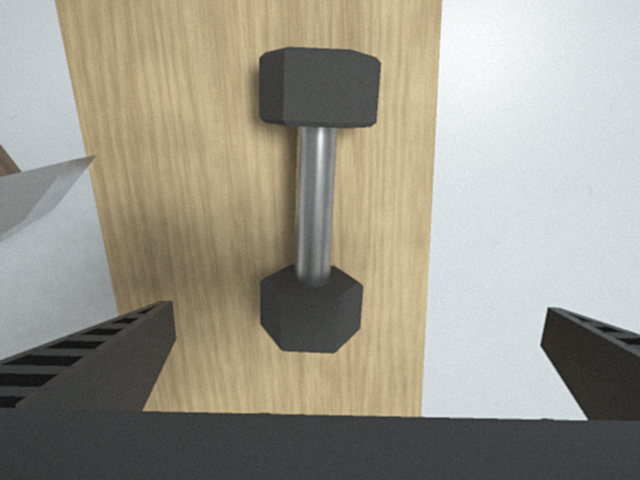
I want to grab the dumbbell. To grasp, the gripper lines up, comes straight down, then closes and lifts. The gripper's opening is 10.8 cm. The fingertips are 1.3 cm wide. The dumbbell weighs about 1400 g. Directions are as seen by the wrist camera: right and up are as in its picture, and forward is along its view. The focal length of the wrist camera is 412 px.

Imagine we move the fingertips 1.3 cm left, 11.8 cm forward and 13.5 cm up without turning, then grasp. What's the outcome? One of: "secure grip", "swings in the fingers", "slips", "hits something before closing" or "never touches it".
slips
